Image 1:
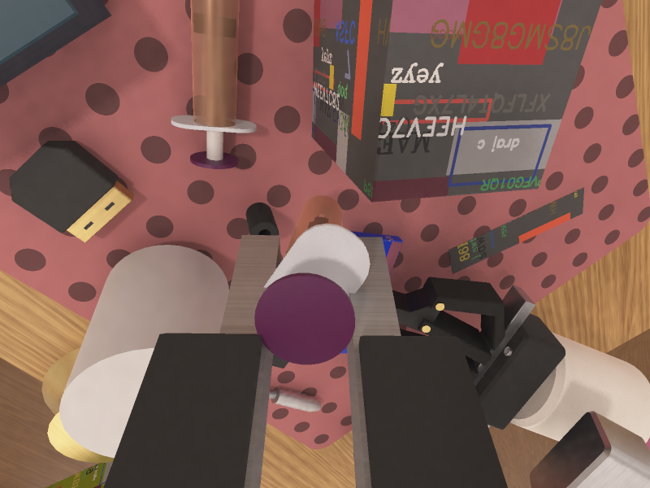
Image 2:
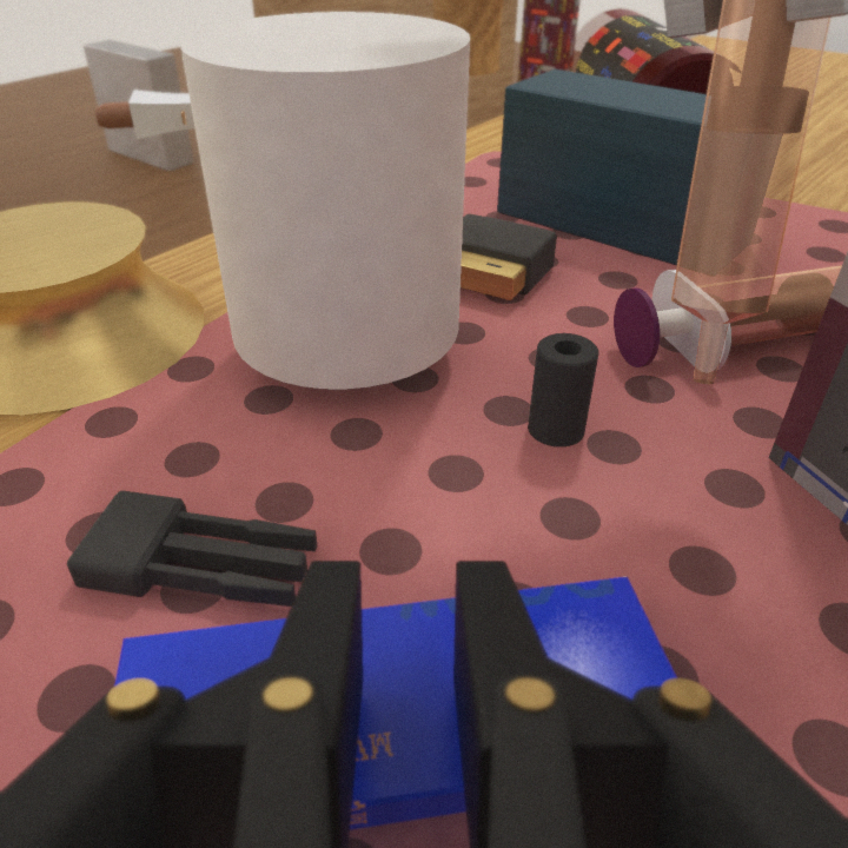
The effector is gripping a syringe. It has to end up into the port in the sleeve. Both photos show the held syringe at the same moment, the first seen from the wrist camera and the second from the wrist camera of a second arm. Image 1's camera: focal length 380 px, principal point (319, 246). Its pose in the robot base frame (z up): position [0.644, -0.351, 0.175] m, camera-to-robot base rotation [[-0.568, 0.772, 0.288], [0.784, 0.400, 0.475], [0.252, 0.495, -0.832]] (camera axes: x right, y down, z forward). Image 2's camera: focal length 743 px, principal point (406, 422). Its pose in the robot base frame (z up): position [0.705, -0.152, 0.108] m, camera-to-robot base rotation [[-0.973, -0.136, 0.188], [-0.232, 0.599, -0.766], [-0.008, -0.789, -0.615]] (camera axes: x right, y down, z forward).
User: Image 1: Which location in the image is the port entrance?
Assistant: (264, 235)

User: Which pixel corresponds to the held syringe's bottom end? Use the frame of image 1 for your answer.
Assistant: (323, 207)

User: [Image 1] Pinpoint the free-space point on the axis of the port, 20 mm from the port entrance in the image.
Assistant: (271, 258)

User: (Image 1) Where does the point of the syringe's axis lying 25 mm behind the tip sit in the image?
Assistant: (320, 222)

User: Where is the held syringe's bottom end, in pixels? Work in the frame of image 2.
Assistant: (703, 381)

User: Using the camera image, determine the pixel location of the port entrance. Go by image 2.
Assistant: (568, 347)

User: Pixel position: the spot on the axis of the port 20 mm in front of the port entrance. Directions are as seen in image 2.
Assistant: (580, 261)

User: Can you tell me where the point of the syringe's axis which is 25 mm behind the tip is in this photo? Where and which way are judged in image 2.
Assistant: (729, 246)

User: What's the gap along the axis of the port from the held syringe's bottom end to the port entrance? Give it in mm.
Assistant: 4.5 mm

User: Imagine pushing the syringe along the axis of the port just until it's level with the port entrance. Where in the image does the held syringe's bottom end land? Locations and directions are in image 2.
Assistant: (698, 400)

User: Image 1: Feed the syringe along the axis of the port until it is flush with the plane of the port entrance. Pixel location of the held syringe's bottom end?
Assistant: (320, 203)

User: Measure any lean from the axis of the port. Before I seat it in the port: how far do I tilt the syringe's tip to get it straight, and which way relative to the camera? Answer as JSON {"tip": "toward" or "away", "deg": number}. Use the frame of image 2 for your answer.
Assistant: {"tip": "away", "deg": 20}

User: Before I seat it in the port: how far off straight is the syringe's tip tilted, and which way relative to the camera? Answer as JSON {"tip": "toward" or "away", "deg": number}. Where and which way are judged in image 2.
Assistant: {"tip": "toward", "deg": 20}

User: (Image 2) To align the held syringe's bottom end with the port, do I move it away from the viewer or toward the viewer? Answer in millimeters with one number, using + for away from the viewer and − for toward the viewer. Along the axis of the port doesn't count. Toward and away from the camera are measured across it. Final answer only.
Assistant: +10.9
